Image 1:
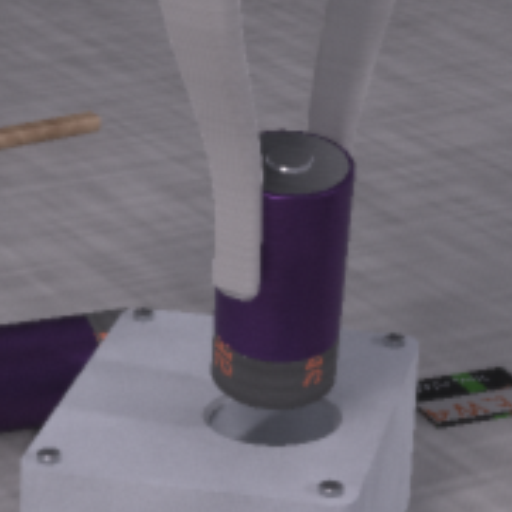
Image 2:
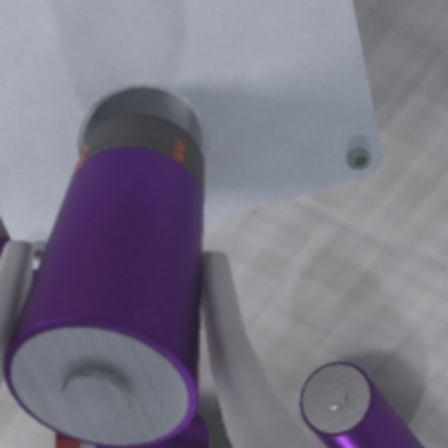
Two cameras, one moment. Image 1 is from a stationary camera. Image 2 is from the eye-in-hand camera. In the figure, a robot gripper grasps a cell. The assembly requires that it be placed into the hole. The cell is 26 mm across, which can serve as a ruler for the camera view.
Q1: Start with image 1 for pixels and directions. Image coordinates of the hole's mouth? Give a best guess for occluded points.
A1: (272, 415)
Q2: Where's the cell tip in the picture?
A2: (273, 374)
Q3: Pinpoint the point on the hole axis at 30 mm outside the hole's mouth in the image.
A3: (276, 281)
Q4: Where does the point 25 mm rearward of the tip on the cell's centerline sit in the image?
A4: (280, 272)
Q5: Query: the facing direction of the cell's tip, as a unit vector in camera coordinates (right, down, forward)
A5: [-0.03, 0.75, 0.66]
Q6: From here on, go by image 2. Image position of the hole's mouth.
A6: (143, 145)
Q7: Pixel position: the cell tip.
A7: (142, 166)
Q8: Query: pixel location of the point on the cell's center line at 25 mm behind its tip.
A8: (125, 252)
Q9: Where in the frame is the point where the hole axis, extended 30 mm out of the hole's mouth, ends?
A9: (150, 221)
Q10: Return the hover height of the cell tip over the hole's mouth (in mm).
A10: 9.7
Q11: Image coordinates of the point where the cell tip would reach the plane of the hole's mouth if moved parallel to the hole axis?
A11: (140, 146)
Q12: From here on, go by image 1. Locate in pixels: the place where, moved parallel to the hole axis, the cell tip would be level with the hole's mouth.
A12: (271, 417)
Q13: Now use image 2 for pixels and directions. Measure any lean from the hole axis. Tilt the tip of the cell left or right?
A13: Left
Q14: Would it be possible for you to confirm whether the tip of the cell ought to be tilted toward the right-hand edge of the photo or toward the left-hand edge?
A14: It ought to be tilted toward the left-hand edge.
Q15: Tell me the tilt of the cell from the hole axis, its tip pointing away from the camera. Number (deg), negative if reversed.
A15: -7
